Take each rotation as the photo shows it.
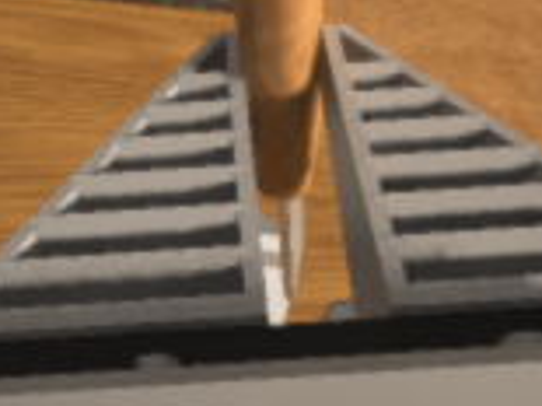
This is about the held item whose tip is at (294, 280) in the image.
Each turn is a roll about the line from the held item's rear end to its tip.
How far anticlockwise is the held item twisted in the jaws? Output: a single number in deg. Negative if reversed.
-17
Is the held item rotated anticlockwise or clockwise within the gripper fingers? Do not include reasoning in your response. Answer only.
clockwise
